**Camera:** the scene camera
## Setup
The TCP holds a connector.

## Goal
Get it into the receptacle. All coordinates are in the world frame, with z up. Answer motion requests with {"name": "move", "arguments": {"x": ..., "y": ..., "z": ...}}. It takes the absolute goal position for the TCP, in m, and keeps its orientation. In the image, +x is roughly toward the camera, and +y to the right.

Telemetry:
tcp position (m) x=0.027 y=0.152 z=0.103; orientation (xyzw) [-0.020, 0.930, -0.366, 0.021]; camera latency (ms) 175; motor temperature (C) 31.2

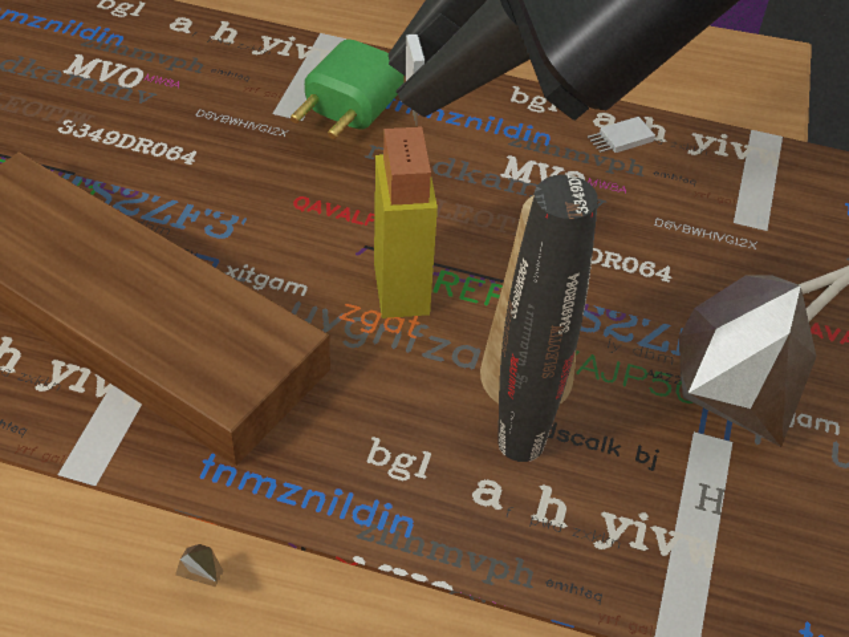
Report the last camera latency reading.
175 ms
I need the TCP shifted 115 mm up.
{"name": "move", "arguments": {"x": 0.027, "y": 0.152, "z": 0.218}}
